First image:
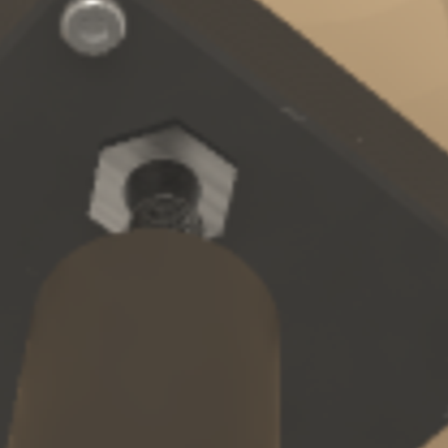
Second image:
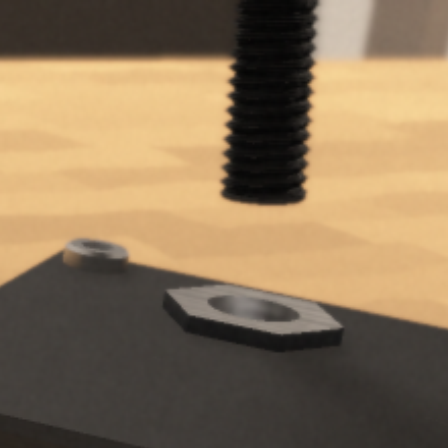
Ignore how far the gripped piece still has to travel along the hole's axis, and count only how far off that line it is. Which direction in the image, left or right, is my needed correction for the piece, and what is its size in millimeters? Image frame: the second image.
Right, 1.0 mm
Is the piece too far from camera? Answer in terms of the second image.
Yes
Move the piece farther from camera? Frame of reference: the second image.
No
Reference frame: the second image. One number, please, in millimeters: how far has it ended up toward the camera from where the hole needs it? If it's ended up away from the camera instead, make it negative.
-1.7 mm
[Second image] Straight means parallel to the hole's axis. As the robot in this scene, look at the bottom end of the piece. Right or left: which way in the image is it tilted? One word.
right
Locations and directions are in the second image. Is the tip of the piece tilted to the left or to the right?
The tip is tilted to the right.
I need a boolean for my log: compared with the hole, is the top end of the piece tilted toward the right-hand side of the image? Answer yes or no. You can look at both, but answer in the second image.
no
